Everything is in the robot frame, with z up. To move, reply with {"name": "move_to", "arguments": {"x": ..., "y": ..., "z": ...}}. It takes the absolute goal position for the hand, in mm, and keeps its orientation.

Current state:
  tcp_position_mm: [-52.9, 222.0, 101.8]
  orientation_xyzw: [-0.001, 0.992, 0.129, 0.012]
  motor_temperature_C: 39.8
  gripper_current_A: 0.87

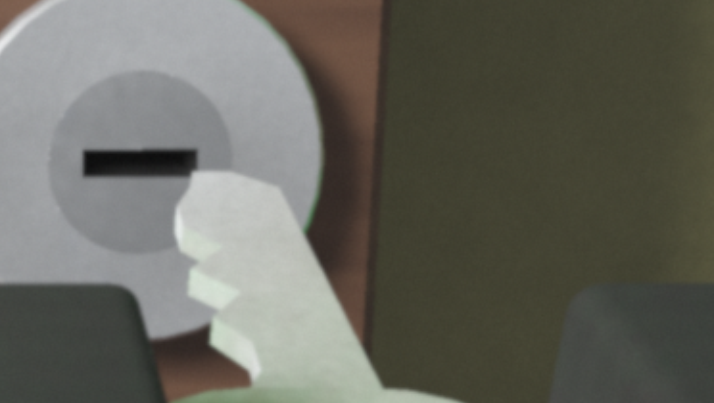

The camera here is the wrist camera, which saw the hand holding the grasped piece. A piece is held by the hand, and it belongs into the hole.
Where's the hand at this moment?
[-52.9, 222.0, 101.8]

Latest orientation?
[-0.001, 0.992, 0.129, 0.012]
